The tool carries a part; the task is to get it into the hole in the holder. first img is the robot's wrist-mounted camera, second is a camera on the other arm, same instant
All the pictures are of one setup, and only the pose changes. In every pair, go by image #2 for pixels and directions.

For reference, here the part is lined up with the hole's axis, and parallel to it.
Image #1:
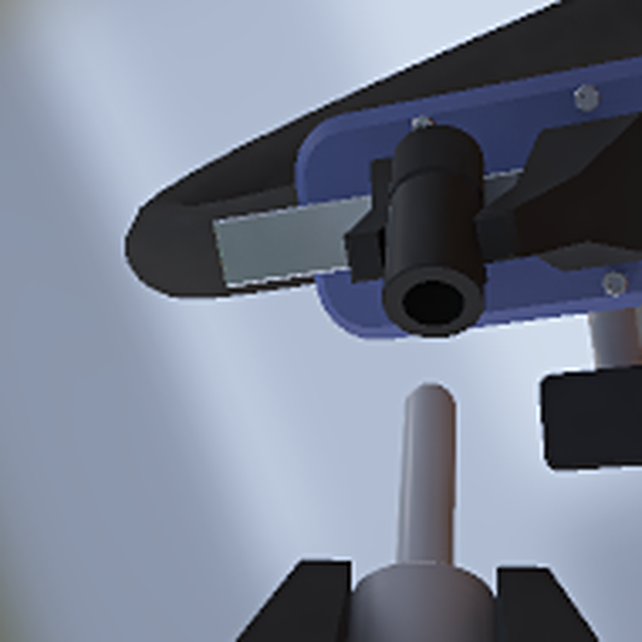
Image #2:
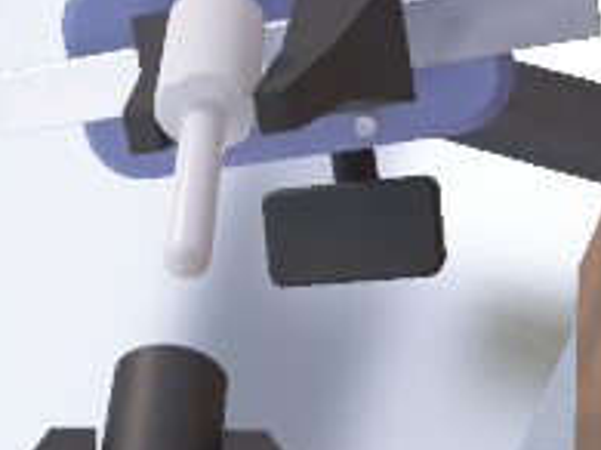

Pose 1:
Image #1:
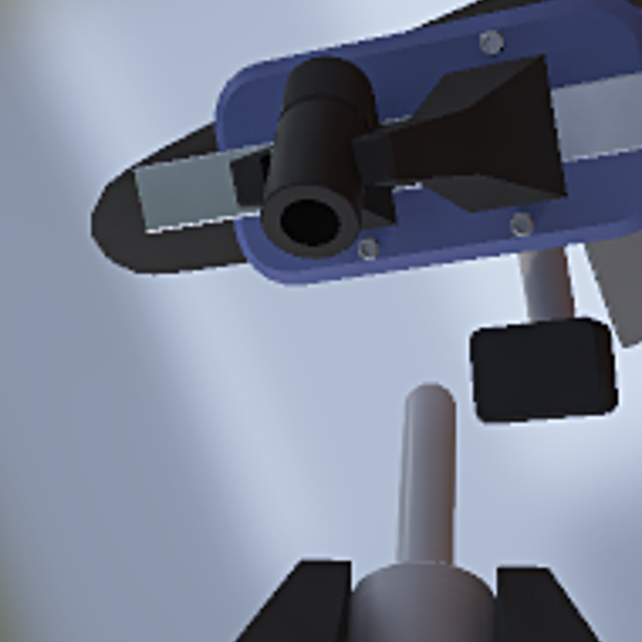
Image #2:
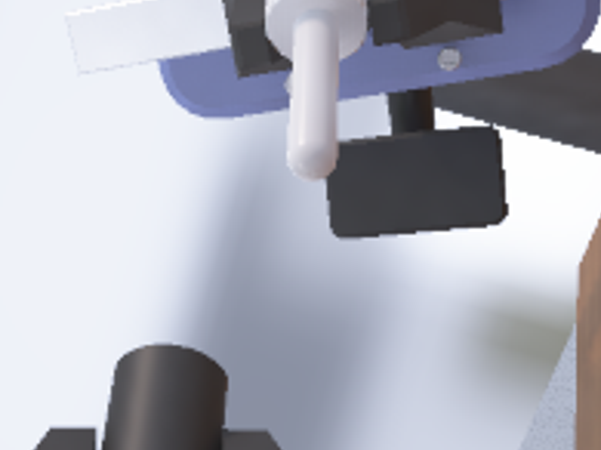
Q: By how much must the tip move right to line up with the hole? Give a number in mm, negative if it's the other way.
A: -17
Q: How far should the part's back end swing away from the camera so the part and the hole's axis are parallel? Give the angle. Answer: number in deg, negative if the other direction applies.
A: 0
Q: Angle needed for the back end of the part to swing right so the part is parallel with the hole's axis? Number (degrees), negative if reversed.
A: 0
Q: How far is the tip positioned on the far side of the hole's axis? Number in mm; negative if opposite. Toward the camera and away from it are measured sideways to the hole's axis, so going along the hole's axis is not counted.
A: -10
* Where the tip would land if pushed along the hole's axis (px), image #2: (304, 344)
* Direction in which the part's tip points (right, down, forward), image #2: [-0.11, 0.76, -0.64]
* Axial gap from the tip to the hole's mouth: 29 mm

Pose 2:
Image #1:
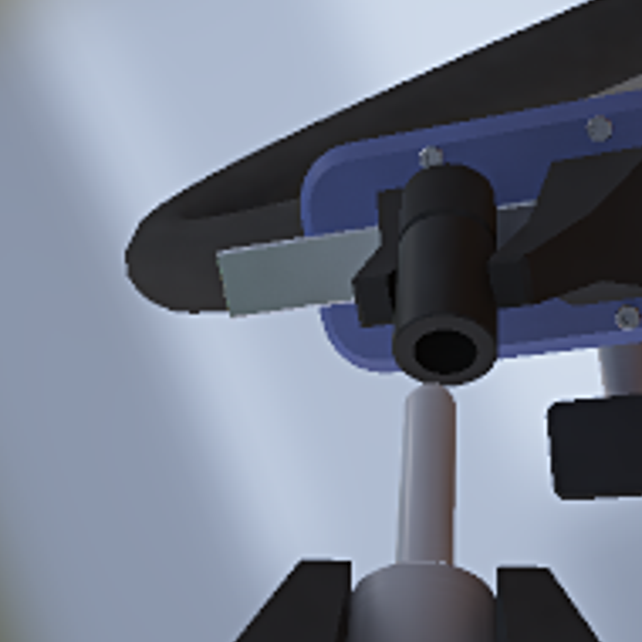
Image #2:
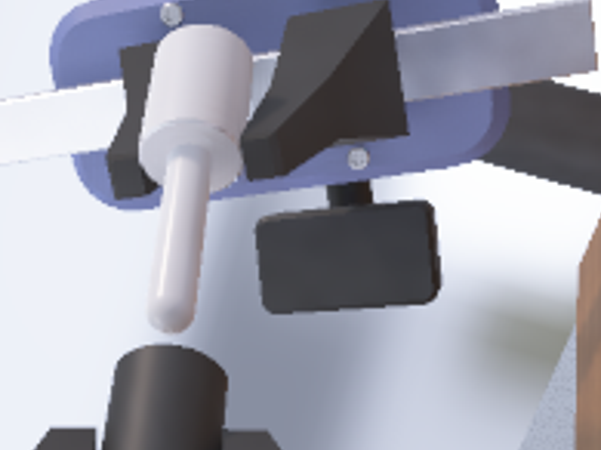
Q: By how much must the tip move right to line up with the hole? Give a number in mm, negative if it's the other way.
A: 1
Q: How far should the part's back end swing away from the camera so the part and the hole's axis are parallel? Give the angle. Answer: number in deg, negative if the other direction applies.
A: 0
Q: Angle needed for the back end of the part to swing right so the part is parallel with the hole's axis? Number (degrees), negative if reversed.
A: 0
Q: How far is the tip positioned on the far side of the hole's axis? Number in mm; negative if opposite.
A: 2
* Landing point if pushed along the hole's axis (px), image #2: (160, 380)
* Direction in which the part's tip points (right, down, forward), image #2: [-0.11, 0.76, -0.64]
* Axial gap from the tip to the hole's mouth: 8 mm

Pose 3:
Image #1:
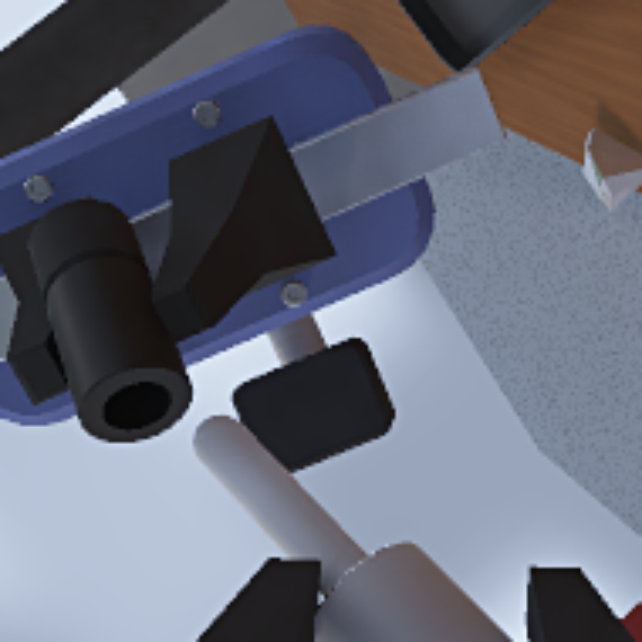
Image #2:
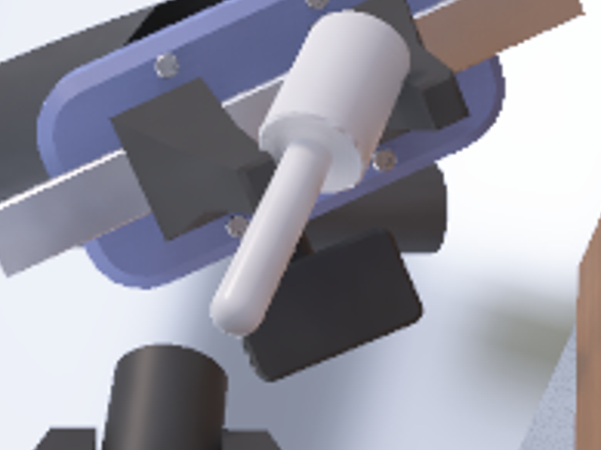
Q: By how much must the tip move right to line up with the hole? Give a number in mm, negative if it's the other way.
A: -7
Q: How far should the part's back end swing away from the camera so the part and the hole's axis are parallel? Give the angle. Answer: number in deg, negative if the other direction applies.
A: 6
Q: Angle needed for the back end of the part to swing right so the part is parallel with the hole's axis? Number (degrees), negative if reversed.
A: -17
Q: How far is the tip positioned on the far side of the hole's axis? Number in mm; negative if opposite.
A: -3
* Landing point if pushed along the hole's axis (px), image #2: (224, 368)
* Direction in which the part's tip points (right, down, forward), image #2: [-0.40, 0.75, -0.53]
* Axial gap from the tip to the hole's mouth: 6 mm

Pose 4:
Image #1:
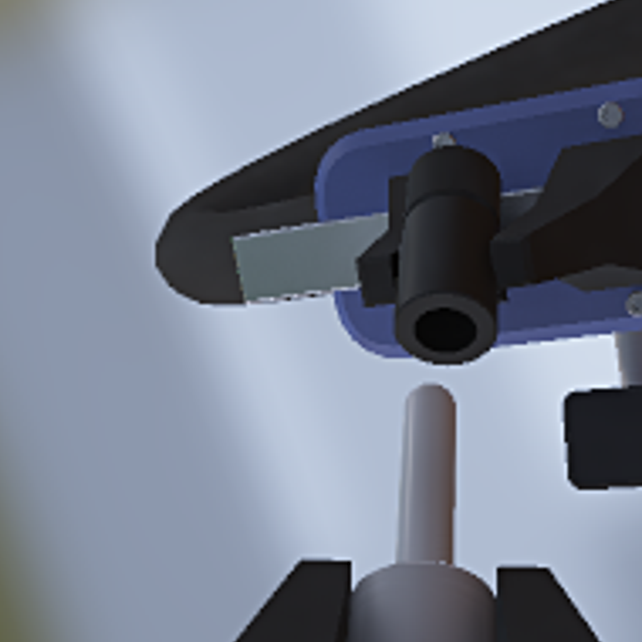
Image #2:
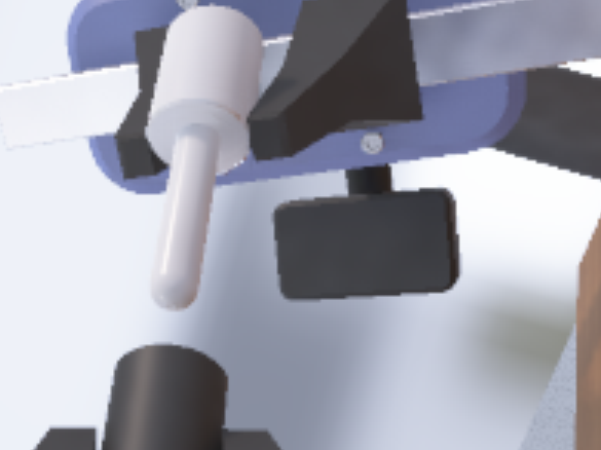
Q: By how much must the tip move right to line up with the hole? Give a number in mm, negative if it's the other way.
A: 1
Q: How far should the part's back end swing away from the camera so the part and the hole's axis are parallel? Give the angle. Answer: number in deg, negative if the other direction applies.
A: 1
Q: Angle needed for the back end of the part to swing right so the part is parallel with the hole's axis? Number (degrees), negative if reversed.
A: -1
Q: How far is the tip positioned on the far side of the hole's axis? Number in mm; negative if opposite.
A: 1
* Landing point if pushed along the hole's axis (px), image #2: (160, 376)
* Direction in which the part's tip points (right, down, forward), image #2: [-0.14, 0.76, -0.63]
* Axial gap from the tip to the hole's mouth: 12 mm
